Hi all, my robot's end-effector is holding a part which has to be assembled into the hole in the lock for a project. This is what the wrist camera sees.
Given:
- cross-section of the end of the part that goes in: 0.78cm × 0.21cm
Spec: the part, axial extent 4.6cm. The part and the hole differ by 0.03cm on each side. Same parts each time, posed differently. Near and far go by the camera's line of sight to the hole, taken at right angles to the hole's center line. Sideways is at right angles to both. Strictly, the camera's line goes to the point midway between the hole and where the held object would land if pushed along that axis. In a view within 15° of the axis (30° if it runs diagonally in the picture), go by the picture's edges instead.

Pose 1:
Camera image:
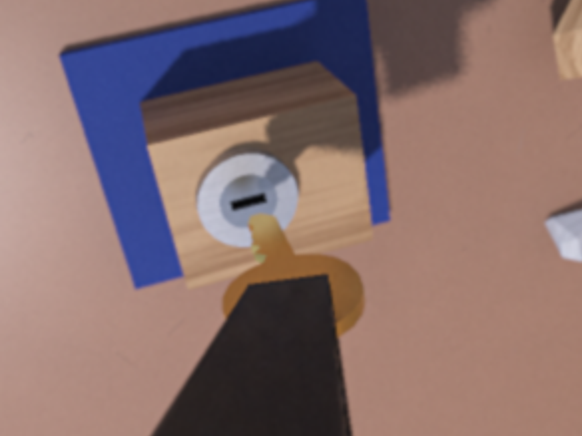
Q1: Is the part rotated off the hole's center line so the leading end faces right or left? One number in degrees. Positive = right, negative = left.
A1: 0
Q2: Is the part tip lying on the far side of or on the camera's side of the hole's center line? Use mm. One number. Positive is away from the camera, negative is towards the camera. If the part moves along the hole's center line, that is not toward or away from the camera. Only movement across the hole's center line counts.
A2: 0.0
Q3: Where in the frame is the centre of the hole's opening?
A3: [248, 201]
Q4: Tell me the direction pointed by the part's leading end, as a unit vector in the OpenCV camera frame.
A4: [-0.24, -0.44, 0.86]

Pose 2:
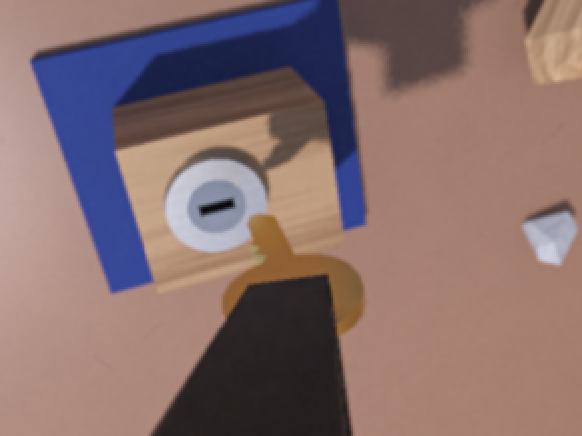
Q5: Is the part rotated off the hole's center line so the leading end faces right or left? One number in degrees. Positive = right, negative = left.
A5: 0
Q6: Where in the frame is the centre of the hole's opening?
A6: [217, 207]
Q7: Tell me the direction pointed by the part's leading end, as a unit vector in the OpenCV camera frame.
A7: [-0.25, -0.44, 0.86]

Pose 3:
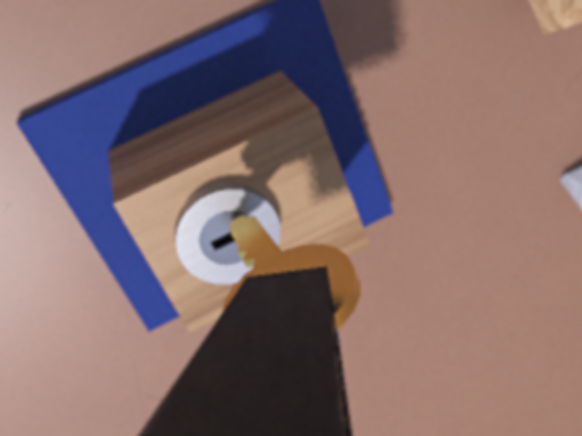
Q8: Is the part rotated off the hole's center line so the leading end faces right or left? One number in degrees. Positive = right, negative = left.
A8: -5
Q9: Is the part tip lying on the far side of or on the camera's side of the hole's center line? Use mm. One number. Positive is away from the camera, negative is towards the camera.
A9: -3.6
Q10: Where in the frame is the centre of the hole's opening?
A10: [229, 238]
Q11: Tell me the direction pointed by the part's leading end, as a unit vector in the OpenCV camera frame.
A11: [-0.35, -0.40, 0.84]

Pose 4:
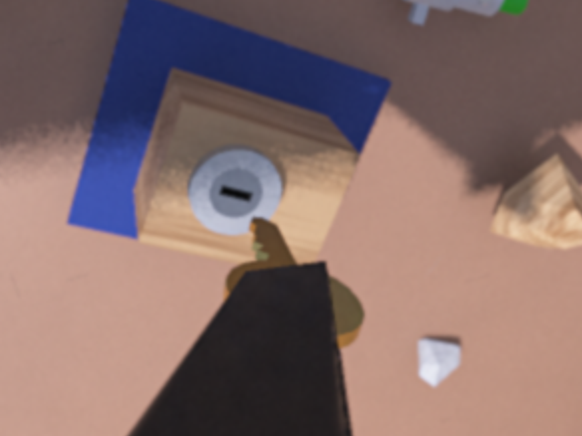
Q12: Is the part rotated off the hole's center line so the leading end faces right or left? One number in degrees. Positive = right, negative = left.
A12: -1
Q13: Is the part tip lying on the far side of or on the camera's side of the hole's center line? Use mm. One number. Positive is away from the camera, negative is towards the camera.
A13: -3.9
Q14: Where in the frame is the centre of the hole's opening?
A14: [236, 193]
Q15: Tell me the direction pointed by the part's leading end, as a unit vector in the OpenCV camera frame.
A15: [-0.24, -0.44, 0.86]

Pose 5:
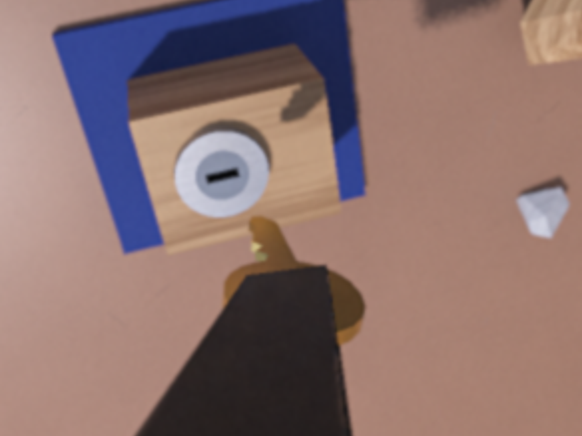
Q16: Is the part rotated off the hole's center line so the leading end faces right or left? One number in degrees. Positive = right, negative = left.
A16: -2
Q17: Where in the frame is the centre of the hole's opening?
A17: [222, 175]
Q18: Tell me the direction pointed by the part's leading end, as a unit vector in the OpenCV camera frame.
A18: [-0.24, -0.44, 0.86]

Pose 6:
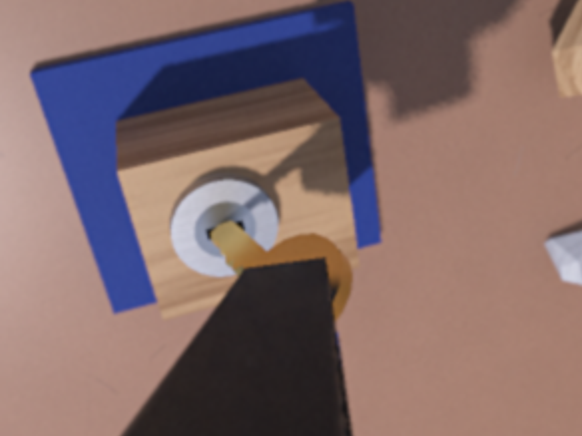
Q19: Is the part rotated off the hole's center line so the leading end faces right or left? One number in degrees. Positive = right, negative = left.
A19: -15
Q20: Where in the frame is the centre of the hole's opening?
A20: [225, 229]
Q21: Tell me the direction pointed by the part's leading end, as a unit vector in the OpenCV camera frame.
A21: [-0.46, -0.33, 0.82]

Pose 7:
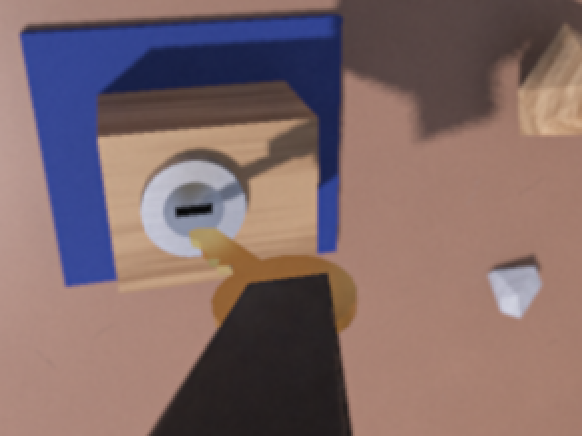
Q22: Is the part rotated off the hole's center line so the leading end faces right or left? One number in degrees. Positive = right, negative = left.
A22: -22
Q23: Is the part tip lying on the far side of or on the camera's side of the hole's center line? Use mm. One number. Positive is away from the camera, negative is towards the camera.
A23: +0.9
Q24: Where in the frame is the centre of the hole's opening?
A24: [194, 210]
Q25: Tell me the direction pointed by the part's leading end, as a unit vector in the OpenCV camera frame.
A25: [-0.59, -0.35, 0.73]

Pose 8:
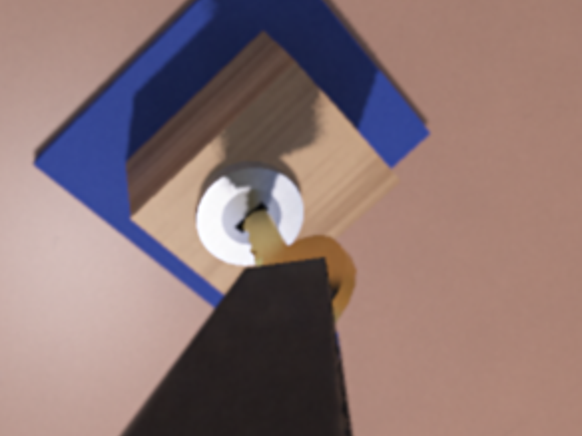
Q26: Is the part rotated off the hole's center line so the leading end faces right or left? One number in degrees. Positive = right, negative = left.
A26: -2
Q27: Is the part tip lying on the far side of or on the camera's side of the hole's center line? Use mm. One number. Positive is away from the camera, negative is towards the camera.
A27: +0.3
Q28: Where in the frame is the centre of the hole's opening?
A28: [251, 217]
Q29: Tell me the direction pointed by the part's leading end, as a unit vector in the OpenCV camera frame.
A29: [-0.27, -0.42, 0.87]
